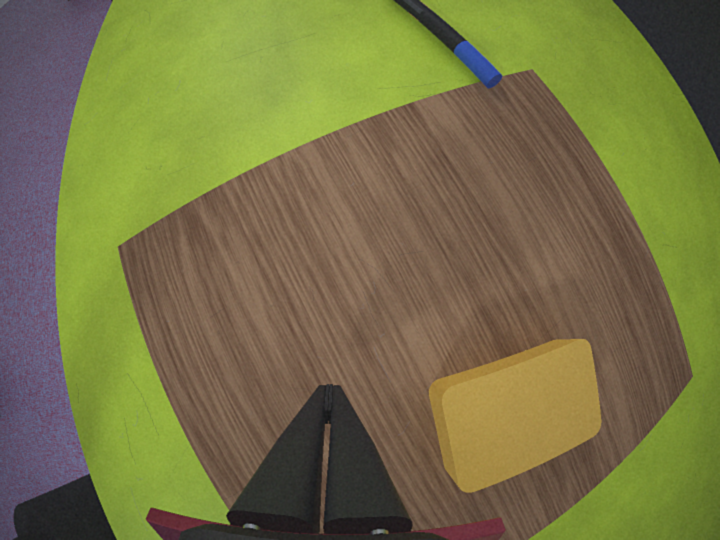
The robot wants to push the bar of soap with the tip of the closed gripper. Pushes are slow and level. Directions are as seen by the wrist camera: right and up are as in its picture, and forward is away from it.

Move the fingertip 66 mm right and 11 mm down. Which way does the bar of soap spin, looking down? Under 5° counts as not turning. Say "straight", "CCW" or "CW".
straight
